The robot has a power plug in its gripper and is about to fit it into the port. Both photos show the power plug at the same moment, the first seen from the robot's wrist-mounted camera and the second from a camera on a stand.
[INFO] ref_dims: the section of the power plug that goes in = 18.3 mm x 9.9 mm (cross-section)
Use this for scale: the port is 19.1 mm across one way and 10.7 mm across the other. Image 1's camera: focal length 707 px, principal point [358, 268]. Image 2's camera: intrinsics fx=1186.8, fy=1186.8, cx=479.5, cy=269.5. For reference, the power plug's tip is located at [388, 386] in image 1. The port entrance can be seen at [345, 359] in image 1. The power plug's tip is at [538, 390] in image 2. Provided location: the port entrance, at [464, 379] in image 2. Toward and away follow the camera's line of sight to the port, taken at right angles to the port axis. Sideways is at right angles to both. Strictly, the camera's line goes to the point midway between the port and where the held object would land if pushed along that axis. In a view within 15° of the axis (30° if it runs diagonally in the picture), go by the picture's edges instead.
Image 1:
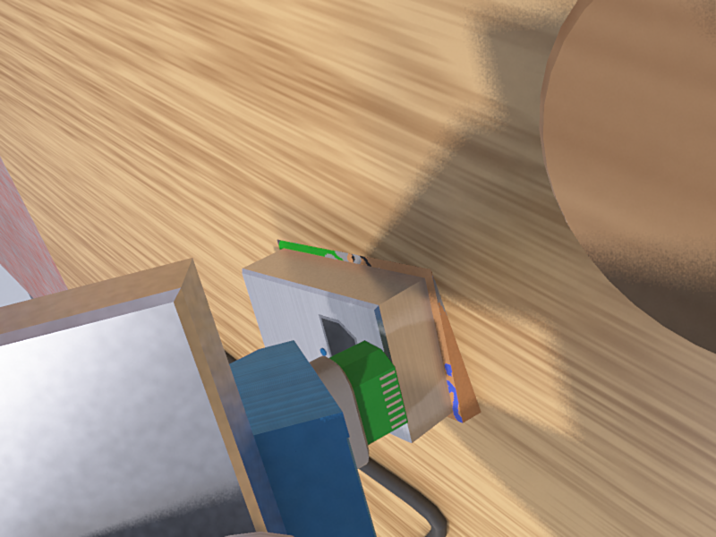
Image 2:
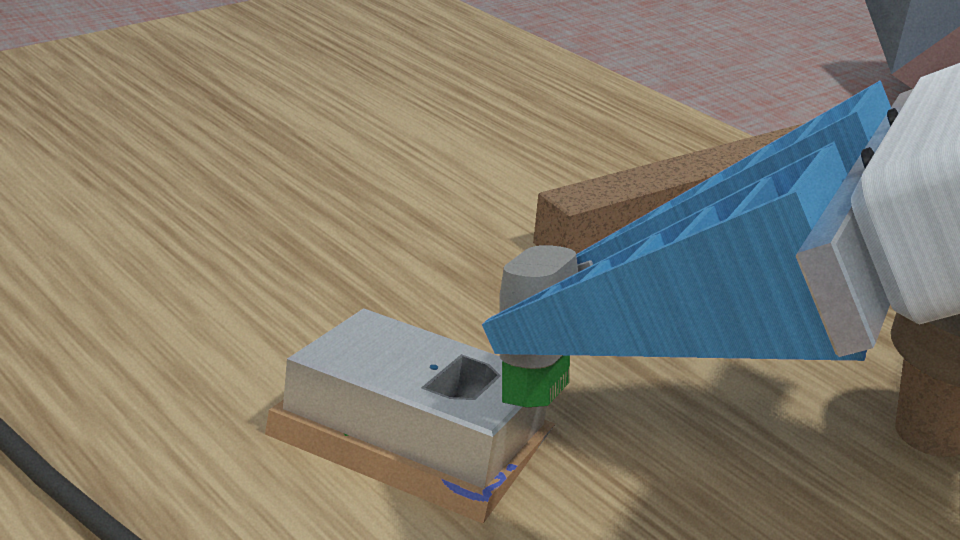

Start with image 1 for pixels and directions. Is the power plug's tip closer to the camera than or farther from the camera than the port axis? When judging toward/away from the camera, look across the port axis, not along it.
Closer
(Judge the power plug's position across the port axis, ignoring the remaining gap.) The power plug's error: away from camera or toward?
Toward the camera.
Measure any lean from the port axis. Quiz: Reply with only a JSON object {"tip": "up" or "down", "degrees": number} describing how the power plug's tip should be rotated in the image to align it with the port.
{"tip": "up", "degrees": 5}
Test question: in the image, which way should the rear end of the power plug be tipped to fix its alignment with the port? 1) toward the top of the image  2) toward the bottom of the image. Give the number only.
2
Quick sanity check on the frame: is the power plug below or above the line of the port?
Below
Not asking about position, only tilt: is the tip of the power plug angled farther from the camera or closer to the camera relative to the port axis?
Closer
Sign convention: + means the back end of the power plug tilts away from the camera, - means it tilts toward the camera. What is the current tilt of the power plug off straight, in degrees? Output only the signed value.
+7
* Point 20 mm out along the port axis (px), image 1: [274, 404]
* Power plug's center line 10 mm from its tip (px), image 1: [347, 408]
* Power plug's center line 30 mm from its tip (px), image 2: [540, 265]
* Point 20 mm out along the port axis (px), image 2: [476, 301]
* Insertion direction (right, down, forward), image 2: [-0.14, 0.90, 0.40]
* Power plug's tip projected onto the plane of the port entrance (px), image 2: [536, 403]
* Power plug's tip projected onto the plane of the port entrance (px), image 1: [400, 378]
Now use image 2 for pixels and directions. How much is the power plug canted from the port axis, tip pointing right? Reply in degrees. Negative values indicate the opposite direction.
8
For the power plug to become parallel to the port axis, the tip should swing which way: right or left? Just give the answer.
Left
